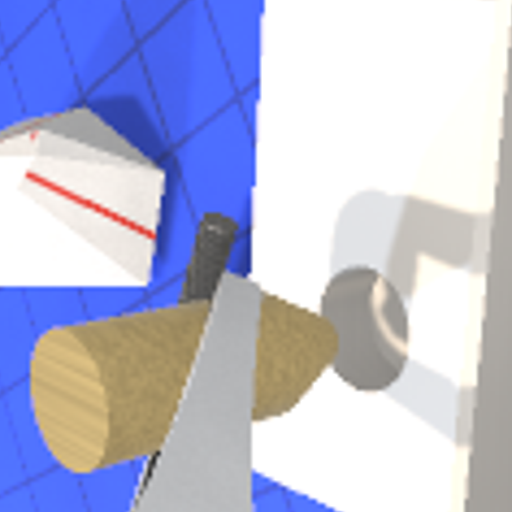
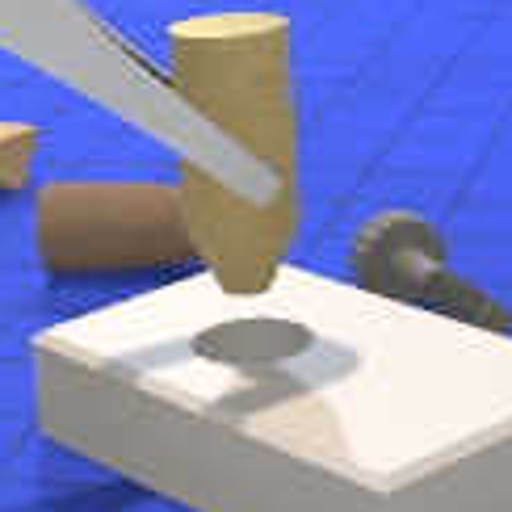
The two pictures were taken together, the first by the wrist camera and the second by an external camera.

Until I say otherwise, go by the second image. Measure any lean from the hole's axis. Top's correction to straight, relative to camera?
2° toward the camera.
